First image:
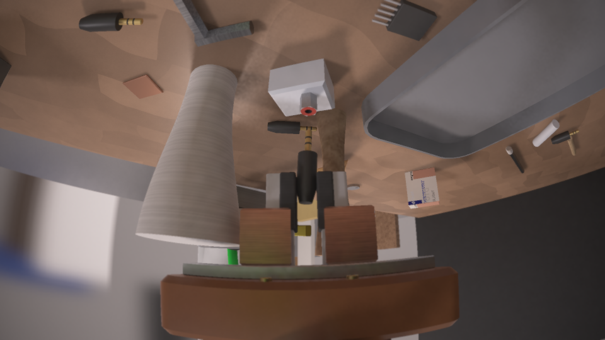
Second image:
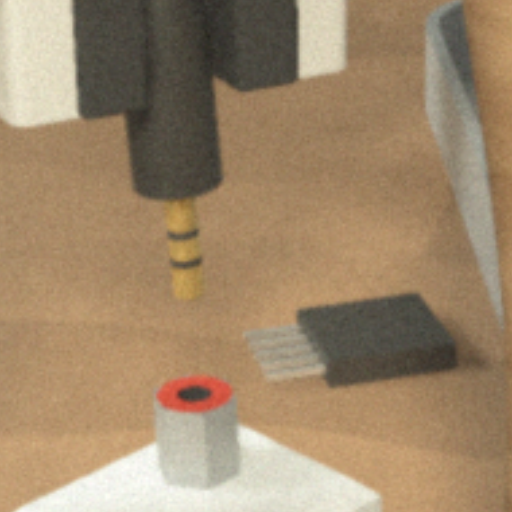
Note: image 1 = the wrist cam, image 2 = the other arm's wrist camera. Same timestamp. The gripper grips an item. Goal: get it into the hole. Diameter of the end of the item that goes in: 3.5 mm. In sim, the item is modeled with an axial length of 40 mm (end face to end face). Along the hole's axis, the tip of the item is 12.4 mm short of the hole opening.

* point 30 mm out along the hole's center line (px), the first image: (308, 160)
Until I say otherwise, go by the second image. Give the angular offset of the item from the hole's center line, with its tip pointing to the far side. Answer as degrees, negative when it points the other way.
1
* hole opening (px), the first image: (308, 111)
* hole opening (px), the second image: (194, 394)
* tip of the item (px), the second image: (189, 296)
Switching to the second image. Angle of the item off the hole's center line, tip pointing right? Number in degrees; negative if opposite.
2
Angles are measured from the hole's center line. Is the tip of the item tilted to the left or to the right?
The tip is tilted to the right.
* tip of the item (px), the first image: (308, 130)
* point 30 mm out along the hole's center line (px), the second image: (179, 151)
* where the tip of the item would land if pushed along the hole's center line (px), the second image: (195, 393)
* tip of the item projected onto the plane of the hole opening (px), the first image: (308, 111)
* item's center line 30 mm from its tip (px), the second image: (163, 44)
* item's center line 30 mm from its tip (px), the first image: (306, 184)
